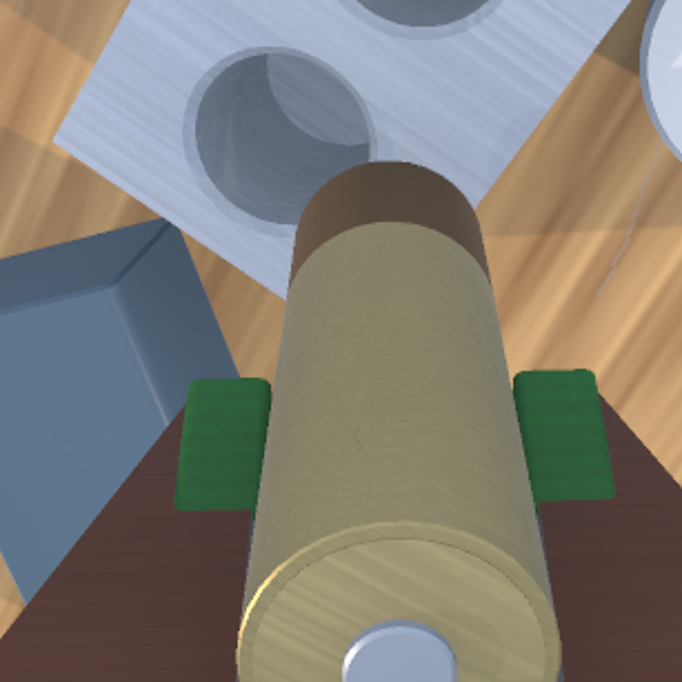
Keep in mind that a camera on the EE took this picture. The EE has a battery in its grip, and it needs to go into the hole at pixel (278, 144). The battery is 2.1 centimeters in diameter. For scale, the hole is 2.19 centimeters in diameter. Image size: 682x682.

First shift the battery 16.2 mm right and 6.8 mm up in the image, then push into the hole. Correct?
No. That move goes the wrong way. Tilt the battery's rear end 13° left, pivoting on its tip. Move the battery 16.2 mm left and 6.8 mm up in the image. Then slide it straight in.
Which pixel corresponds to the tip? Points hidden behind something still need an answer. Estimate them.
(388, 248)
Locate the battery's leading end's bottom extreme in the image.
(389, 333)
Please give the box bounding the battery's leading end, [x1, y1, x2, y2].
[295, 159, 482, 332]
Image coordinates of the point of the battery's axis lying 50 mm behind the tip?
(394, 494)
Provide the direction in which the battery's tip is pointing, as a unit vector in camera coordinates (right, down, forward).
[-0.02, -0.34, 0.94]
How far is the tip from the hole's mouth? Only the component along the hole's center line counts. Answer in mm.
12.4 mm
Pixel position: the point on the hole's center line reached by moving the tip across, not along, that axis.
(247, 181)
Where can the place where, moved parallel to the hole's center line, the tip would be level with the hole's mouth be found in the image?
(411, 207)
